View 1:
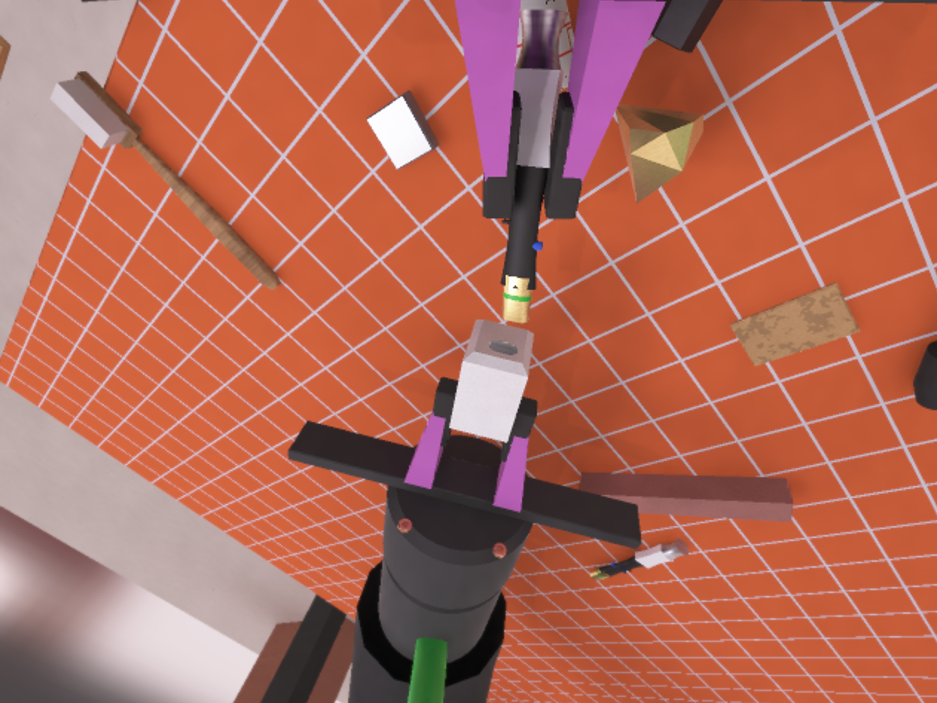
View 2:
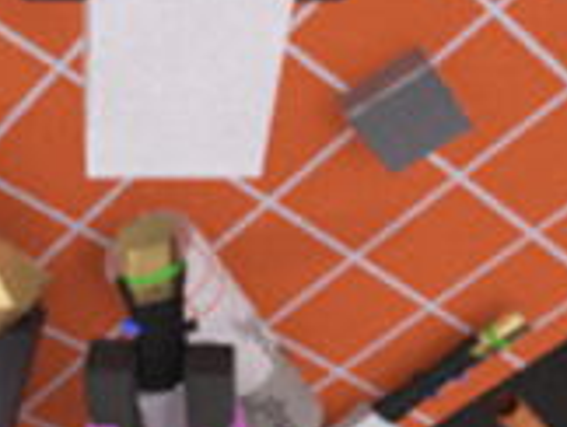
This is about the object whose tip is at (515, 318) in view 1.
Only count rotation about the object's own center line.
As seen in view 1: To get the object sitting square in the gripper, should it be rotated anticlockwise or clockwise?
Anticlockwise
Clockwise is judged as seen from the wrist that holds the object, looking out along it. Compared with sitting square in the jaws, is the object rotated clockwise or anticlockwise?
Clockwise
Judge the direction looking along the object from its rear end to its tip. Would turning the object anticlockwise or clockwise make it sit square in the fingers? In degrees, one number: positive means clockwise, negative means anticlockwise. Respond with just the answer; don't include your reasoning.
-23
